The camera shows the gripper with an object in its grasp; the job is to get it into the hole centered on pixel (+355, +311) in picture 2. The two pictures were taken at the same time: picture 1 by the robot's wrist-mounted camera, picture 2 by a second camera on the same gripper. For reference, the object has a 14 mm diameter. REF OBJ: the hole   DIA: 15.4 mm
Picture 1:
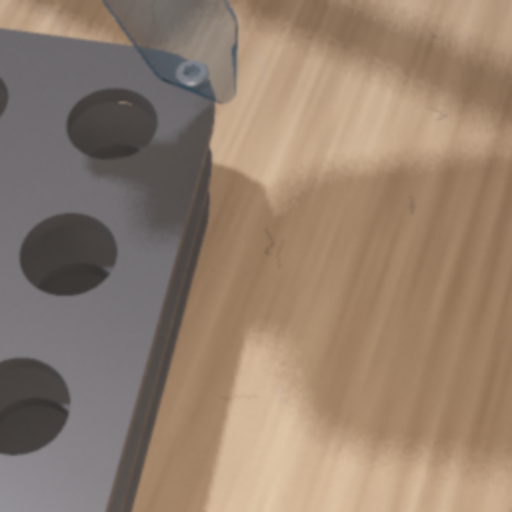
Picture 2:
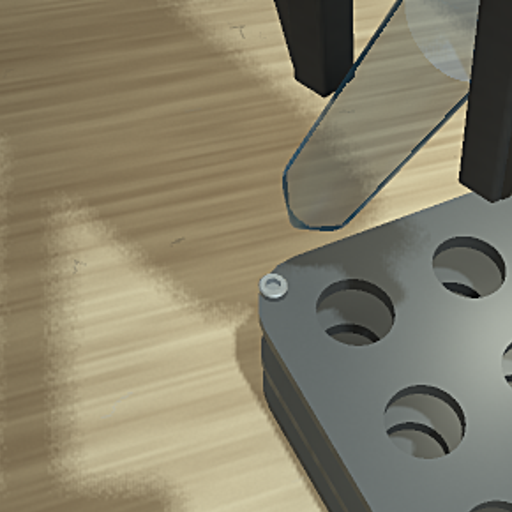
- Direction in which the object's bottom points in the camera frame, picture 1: [0.52, 0.35, 0.78]
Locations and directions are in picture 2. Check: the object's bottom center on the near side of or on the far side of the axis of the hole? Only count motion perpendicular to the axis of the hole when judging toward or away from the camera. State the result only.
Far side
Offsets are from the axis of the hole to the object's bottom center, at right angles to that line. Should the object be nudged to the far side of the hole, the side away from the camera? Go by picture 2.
No
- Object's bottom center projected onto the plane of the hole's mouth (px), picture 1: (223, 125)
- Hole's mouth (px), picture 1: (111, 123)
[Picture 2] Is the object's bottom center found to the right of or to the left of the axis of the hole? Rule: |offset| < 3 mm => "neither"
Left
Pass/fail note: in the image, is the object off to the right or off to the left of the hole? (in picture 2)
Off to the left
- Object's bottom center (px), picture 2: (297, 219)
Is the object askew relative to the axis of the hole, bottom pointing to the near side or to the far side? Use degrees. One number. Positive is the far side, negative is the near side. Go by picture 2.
17
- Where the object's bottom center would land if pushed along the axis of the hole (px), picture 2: (297, 246)
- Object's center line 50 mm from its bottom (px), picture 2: (420, 67)
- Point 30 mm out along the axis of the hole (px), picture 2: (370, 194)
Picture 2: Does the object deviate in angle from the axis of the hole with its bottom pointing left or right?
Left
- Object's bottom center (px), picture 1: (226, 94)
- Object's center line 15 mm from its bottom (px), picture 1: (186, 32)
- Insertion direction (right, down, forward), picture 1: [0.10, 0.43, 0.90]
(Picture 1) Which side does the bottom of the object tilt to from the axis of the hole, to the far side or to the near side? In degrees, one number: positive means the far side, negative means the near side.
2
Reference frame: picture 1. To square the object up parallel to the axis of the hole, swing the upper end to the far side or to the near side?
Far side
